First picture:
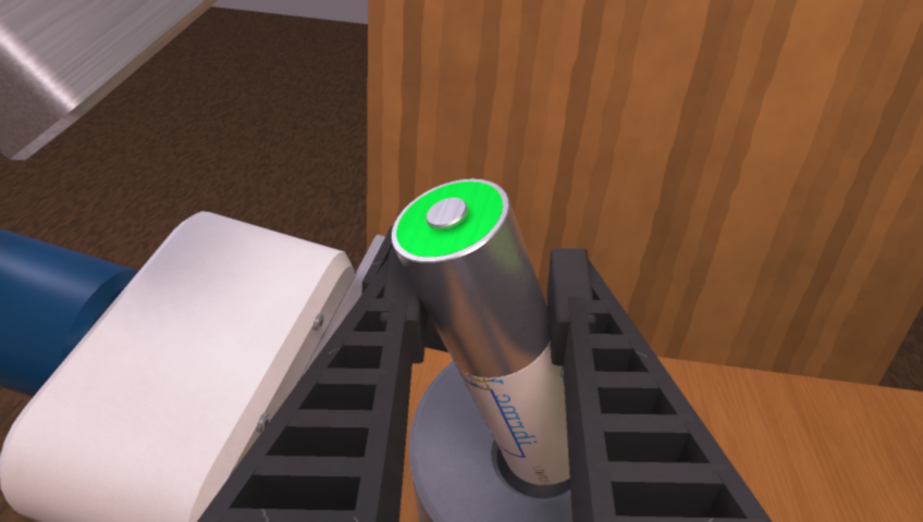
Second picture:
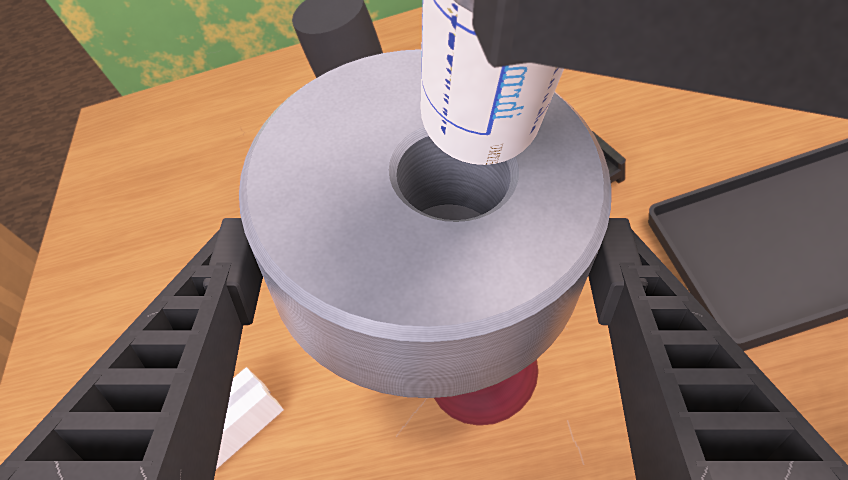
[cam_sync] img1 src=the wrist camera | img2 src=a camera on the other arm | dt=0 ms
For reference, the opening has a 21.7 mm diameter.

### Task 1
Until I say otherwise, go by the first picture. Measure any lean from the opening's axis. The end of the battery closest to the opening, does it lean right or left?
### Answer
It leans right.
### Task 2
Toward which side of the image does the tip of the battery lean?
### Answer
Right
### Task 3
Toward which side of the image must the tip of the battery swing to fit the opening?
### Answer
Left
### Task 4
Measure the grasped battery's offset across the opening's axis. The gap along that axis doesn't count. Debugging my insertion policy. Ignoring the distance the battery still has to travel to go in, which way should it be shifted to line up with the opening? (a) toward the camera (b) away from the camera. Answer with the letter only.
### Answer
b
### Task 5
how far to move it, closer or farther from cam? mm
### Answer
farther, 4.5 mm
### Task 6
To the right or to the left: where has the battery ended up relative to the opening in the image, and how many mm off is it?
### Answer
To the right, 1.7 mm
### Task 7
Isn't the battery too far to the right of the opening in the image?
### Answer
Yes
